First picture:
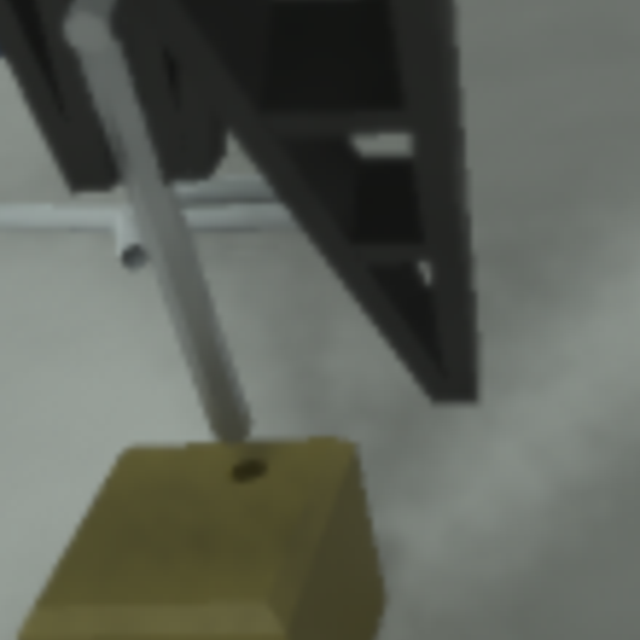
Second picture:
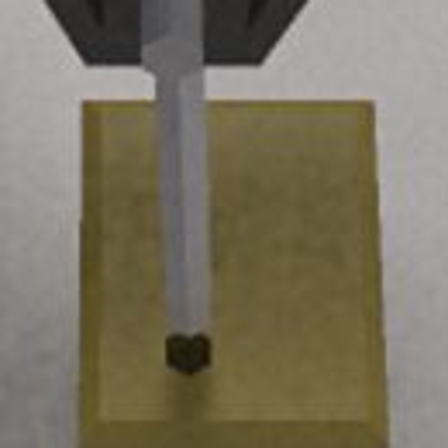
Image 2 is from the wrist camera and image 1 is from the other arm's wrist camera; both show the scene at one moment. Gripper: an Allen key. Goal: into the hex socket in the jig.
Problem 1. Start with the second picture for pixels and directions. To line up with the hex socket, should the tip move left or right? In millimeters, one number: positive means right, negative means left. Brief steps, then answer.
Tip at [189, 318], hex socket at [188, 351]
Gap along the axis ≈ 4.9 mm
Pushed straight in, it lands at [187, 337]
Its miss has a component of 1.5 px left
Scale that way ≈ 12.63 px/mm
Offset = 1.5 / 12.63 = 0.1 mm
So: 0.1
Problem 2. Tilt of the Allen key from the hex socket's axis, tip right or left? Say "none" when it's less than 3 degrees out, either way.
Right
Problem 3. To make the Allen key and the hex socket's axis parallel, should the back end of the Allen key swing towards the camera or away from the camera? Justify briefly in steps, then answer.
If it were straight, the Allen key would be seen about 18° from end-on
It's seen about 36° from end-on
Its back end leans 36 - 18 = 18° away from the camera, so its tip points towards the camera
So: Towards
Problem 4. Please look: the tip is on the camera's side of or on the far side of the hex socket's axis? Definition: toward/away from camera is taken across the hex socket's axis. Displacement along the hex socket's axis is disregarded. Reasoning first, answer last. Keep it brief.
The second picture: tip at [189, 318], hex socket at [188, 351]
The first picture: tip at [233, 432], hex socket at [247, 471]
Let g be the gap along the axis, d the offset away from the second picture's camera, and s the offset to the right in the second picture
s ≈ -0.1 mm
In the second picture it looks 2.5 mm out along the axis: 0.3 g + 0.96 d = 2.5
In the first picture it looks 3.7 mm out along the axis: 0.87 g - 0.44 d + 0.22 s = 3.7
Solving: g = 4.8 mm, d = 1.1 mm
So: Far side
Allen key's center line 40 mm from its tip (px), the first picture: [115, 82]
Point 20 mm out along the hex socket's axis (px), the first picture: [203, 277]
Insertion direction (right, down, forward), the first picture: [0.11, 0.83, 0.54]
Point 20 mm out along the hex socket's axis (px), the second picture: [194, 267]
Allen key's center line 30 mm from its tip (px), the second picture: [178, 48]
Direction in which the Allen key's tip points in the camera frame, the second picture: [0.04, 0.64, 0.77]
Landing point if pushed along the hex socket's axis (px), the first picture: [244, 477]
